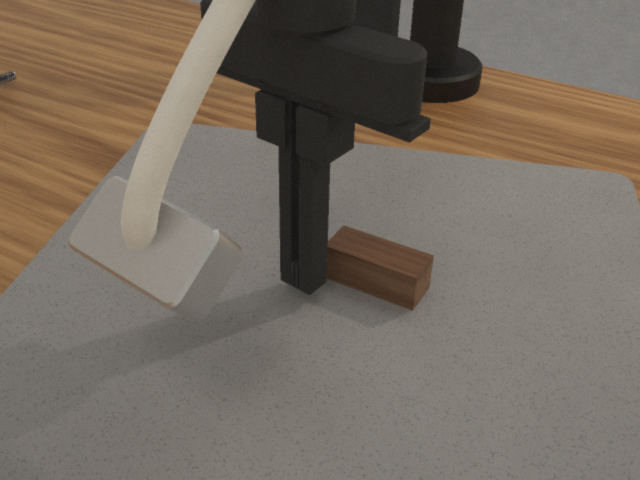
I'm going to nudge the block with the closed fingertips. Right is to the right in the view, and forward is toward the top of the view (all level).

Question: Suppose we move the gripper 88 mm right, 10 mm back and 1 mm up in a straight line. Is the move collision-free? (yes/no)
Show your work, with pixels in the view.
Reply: Path of the gripper's tip: (303, 281) to (462, 294)
Height above the table: 8 mm to 9 mm
After 22 mm, a finger hits the block at (338, 250).
Answer: no
